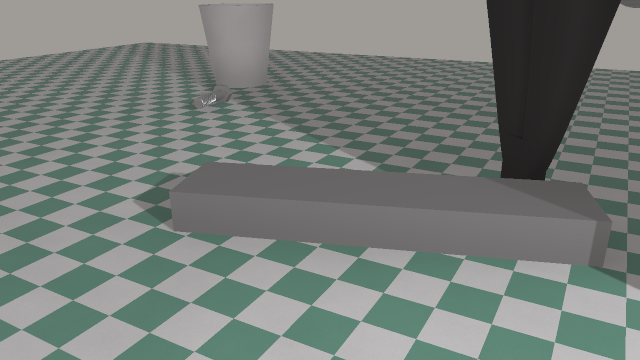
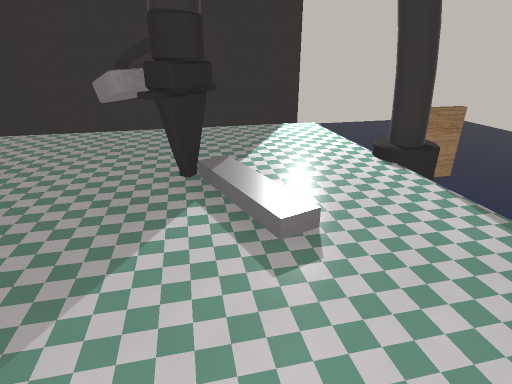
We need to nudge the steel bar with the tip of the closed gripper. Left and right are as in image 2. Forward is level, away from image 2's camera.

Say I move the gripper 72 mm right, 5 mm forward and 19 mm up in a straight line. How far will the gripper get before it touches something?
About 10 mm
